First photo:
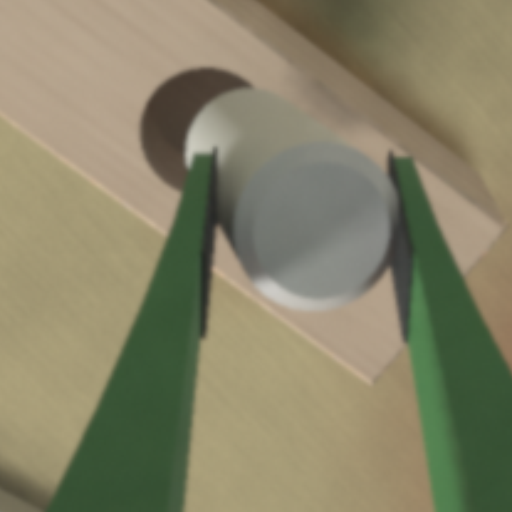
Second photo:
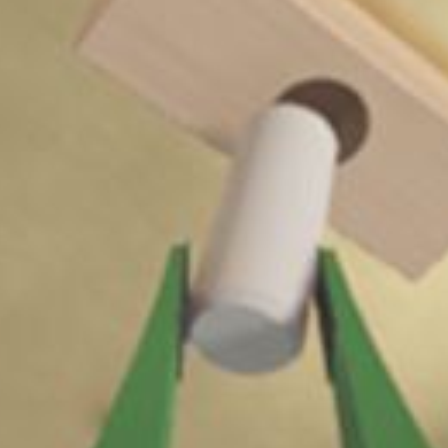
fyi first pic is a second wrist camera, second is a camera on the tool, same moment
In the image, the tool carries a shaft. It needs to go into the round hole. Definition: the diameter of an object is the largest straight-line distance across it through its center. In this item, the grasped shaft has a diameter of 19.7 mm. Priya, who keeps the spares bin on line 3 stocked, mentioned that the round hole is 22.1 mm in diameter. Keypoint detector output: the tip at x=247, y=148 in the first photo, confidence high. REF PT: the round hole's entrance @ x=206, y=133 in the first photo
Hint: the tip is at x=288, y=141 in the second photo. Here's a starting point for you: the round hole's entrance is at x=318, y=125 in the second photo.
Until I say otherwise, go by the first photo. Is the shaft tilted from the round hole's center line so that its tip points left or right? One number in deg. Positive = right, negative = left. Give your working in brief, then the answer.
Tip at x=247, y=148
50 mm back along its center line: x=312, y=220
If it were straight, that would be at x=238, y=266
The difference has a component of 67.2 px right
At about 8.52 px/mm, that's 67.2 / 8.52 = 7.9 mm
Its tail end leans asin(7.9 / 50) = 9° that way, so its tip points left
So: -9
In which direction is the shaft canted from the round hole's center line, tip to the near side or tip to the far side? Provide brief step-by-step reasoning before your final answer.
Tip at x=247, y=148
50 mm back along its center line: x=312, y=220
If it were straight, that would be at x=238, y=266
The difference has a component of 52.6 px to the near side
At about 8.12 px/mm, that's 52.6 / 8.12 = 6.5 mm
Its tail end leans asin(6.5 / 50) = 7° that way, so its tip points to the far side
So: Far side
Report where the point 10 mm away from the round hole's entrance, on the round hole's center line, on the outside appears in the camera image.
x=203, y=150
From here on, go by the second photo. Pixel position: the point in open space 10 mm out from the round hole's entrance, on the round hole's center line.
x=322, y=148
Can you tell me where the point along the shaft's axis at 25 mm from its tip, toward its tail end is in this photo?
x=270, y=218
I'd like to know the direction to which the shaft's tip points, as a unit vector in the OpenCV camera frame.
[0.16, -0.61, 0.78]
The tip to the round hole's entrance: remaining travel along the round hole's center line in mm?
7.8 mm
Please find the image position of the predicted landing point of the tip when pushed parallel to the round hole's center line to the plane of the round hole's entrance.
x=286, y=123
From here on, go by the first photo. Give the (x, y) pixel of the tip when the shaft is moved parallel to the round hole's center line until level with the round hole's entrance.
x=248, y=135
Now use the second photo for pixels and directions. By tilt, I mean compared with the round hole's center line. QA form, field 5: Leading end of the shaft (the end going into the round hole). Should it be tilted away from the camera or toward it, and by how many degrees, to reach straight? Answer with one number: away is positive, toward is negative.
5°
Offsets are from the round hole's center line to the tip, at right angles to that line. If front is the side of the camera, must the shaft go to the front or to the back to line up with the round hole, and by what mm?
To the back, 1.5 mm.
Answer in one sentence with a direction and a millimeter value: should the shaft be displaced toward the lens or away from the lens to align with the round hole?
It should be displaced 1.5 mm away from the lens.
